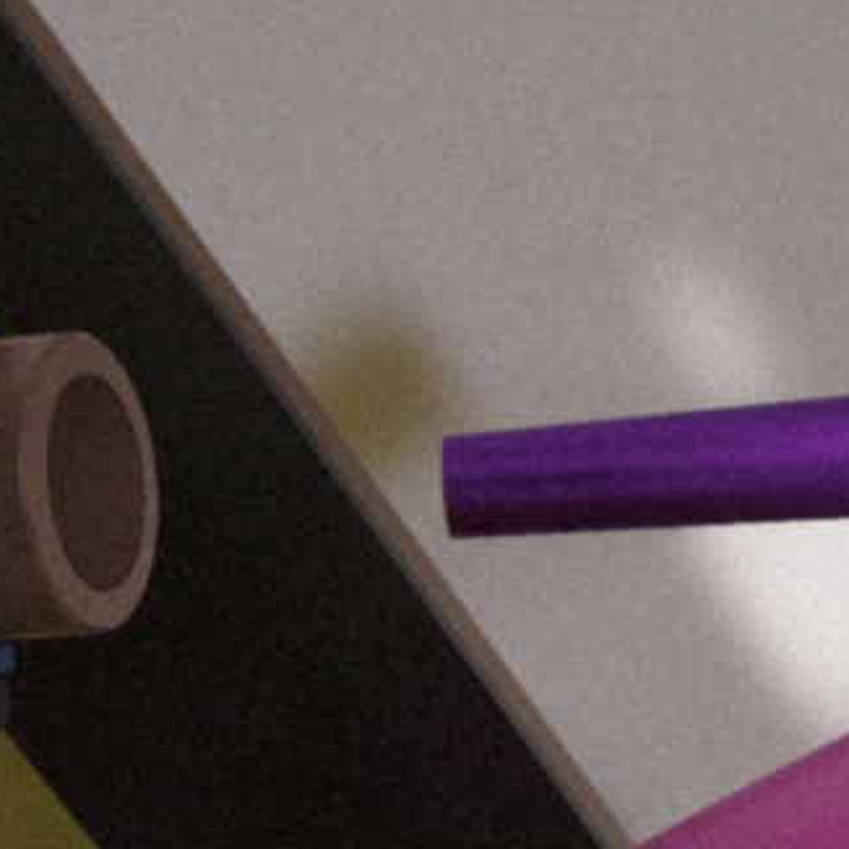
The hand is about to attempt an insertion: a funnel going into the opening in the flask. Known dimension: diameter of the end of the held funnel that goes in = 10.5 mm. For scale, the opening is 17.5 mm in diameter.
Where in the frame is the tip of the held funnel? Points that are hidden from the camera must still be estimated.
[447, 487]
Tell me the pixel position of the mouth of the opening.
[100, 482]
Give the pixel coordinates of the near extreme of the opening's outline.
[47, 484]
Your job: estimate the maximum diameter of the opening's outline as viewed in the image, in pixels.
221
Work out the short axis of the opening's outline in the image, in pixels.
97
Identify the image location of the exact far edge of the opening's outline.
[144, 480]
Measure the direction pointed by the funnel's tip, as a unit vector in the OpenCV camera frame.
[-1.00, 0.08, 0.03]
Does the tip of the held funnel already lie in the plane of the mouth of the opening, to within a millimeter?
no
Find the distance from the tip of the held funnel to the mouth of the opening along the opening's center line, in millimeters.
27.2
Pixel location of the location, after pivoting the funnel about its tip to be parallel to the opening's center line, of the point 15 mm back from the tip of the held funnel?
[633, 473]
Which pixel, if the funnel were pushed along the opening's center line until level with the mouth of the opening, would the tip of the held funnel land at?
[116, 512]
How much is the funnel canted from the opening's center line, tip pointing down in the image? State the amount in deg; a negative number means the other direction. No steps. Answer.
0.0
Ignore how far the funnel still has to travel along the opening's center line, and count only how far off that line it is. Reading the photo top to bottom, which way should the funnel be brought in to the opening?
Toward the top
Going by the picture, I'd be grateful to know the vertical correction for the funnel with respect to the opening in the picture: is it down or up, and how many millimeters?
Up, 2.5 mm
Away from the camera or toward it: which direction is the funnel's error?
Away from the camera.
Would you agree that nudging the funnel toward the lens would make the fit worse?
No
